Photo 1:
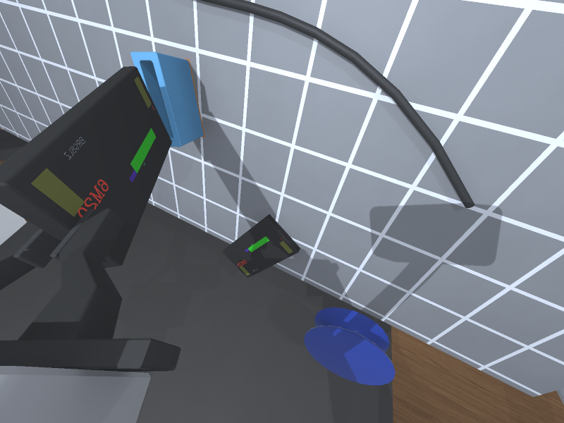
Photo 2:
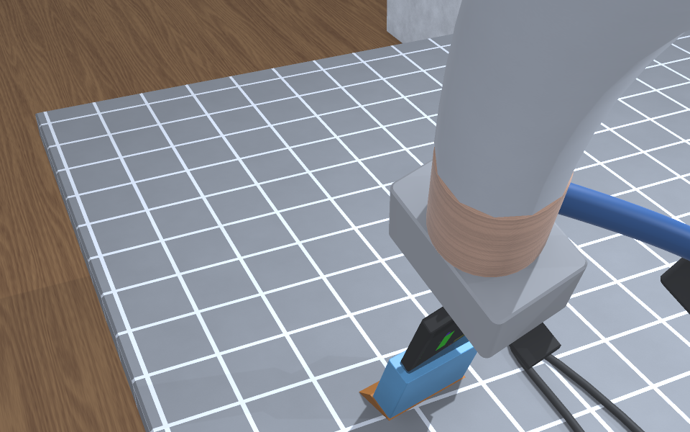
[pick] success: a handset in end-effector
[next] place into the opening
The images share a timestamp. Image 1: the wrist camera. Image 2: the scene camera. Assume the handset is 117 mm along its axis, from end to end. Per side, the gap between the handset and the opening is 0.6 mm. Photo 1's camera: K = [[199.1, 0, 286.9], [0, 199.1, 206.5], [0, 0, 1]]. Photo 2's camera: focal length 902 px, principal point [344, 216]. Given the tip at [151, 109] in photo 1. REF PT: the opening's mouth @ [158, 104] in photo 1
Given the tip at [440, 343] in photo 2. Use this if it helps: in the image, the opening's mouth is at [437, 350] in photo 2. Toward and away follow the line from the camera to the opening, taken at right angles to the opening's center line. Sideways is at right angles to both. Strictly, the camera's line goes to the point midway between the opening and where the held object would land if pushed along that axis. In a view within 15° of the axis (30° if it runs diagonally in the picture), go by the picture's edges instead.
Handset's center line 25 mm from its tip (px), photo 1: [140, 125]
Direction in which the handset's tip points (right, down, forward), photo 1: [-0.15, -0.75, 0.64]
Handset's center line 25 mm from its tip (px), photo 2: [445, 335]
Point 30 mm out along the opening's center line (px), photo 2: [449, 325]
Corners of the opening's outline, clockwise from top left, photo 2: [399, 362], [465, 327], [474, 338], [408, 374]
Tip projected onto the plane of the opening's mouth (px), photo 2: [434, 353]
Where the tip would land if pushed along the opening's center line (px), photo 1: [160, 108]

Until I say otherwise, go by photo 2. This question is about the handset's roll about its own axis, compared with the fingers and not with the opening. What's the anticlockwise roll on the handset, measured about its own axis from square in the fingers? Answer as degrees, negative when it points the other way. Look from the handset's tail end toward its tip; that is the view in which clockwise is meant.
-1

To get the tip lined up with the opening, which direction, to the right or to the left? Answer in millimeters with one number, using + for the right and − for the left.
0.5

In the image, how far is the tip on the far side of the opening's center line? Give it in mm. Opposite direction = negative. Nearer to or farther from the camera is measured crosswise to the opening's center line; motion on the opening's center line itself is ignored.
-3.3

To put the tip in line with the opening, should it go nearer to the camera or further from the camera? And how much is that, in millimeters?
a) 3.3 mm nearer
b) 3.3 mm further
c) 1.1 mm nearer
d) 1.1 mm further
b

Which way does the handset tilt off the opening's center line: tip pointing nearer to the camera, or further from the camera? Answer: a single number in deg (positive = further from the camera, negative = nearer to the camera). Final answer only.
22

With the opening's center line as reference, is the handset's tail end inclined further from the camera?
No

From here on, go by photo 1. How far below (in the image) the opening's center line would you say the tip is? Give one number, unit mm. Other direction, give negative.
3.3

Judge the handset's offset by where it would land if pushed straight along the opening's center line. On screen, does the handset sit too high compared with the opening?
No

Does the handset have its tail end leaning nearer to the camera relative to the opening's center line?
Yes

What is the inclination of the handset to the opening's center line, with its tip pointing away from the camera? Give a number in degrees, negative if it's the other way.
10
